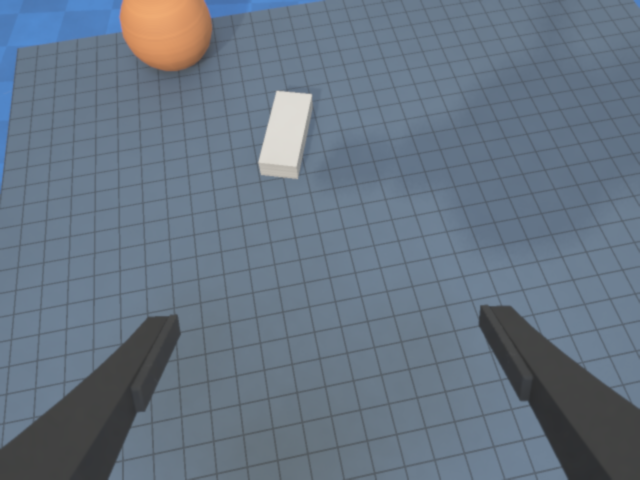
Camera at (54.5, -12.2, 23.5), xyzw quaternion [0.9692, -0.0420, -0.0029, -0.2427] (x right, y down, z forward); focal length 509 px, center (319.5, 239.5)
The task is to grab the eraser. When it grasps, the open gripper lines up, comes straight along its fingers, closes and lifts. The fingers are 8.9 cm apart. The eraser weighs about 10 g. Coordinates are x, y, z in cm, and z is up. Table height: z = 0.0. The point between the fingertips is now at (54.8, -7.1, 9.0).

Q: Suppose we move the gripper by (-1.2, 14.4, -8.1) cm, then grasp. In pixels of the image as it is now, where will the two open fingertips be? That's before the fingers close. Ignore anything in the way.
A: (209, 131) and (364, 125)

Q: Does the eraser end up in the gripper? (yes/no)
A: yes

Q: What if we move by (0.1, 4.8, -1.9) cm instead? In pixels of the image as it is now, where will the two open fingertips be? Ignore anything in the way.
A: (202, 216) and (439, 209)

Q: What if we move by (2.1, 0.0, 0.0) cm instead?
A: (248, 318) and (547, 309)

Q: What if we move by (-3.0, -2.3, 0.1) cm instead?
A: (63, 411) and (388, 402)

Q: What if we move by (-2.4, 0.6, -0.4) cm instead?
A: (108, 317) and (395, 308)

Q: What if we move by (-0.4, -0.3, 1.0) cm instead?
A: (153, 323) and (474, 313)

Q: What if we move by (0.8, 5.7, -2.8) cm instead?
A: (226, 208) and (448, 200)

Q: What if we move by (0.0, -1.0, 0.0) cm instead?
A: (178, 355) and (486, 346)
